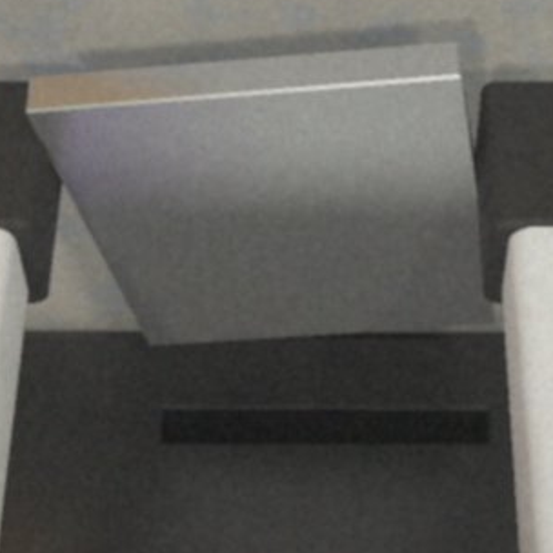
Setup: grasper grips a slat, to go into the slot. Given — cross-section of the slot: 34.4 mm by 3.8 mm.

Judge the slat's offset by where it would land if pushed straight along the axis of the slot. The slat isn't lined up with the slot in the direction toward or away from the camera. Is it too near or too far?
Too far

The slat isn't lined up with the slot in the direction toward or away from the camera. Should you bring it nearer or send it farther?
Nearer

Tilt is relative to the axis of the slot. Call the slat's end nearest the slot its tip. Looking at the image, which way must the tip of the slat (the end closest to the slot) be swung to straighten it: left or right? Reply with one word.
left

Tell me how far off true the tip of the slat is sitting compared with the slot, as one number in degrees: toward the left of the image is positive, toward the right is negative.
-8°

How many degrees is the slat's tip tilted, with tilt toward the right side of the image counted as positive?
8°

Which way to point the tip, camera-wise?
Toward the camera.
